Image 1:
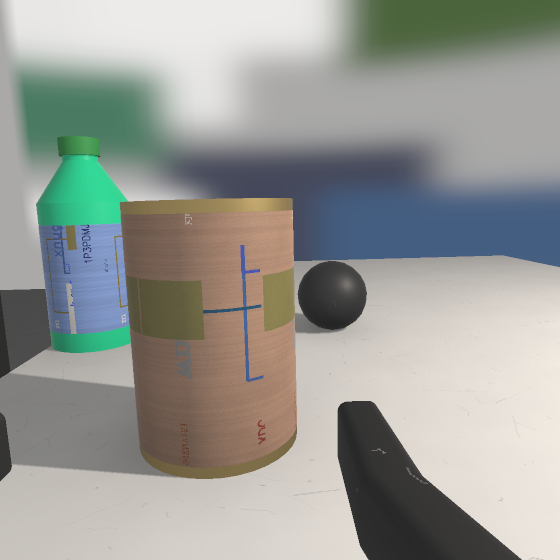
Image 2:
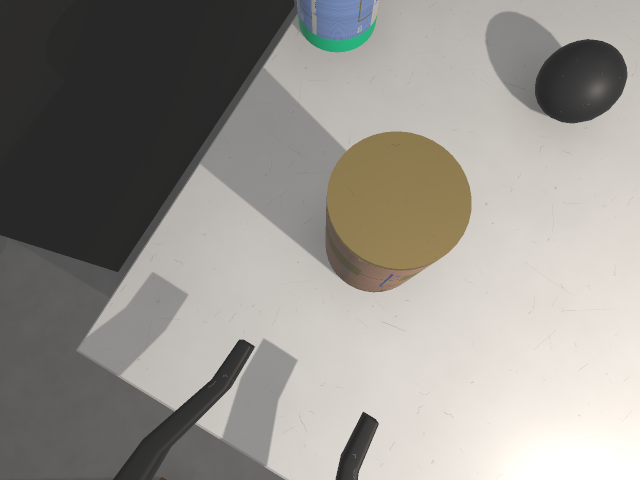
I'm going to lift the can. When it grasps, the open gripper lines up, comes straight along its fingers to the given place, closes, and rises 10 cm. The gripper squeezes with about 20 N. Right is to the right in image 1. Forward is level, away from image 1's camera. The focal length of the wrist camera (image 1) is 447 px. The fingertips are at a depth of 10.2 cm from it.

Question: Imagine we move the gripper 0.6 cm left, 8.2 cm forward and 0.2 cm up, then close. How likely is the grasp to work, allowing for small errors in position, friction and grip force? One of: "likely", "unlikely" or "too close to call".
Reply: unlikely
